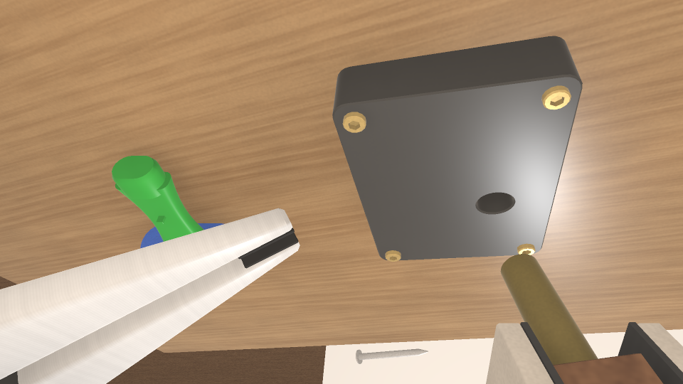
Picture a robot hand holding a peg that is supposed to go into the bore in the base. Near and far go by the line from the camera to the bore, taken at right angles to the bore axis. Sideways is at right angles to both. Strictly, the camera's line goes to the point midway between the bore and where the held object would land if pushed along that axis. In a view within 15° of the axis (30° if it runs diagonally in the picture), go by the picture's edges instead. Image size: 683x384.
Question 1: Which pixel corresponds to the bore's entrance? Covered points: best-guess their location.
x=495, y=203

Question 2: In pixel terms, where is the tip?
x=519, y=268

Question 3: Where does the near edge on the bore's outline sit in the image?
x=493, y=193

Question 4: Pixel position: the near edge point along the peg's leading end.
x=515, y=255

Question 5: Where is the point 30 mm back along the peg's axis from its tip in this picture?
x=567, y=356

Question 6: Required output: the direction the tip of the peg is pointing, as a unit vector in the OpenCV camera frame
[0.00, -0.50, 0.87]

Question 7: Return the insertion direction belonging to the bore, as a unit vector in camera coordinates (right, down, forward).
[0.08, -0.80, 0.60]

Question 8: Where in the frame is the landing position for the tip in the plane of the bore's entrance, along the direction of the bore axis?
x=508, y=209

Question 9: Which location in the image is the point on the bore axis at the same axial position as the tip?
x=505, y=263

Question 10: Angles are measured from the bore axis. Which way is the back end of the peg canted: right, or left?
It's canted right.

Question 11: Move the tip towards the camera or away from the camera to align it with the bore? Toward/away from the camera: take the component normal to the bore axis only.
Towards

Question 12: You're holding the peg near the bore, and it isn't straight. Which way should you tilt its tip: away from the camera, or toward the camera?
toward
